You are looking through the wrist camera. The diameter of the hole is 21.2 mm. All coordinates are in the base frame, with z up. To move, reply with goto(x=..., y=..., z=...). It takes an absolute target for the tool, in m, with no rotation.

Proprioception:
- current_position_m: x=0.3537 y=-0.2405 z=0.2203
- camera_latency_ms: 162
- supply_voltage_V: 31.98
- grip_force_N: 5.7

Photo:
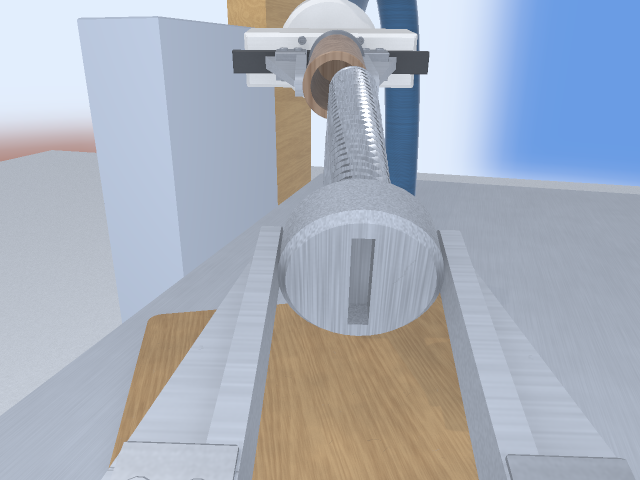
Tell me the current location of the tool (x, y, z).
x=0.3537 y=-0.2405 z=0.2203

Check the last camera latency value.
162 ms
